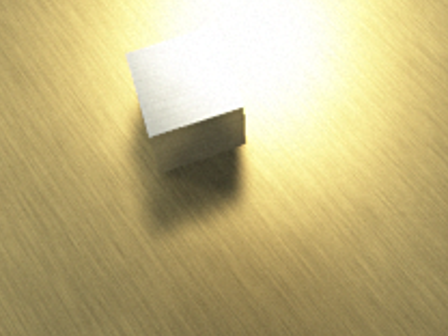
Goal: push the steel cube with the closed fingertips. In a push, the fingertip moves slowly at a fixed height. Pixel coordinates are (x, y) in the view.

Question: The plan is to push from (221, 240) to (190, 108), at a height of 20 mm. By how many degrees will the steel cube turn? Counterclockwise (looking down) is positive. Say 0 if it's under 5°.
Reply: 0

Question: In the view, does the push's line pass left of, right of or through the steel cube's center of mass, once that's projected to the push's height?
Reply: Through it

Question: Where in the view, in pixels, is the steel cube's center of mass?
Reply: (187, 100)
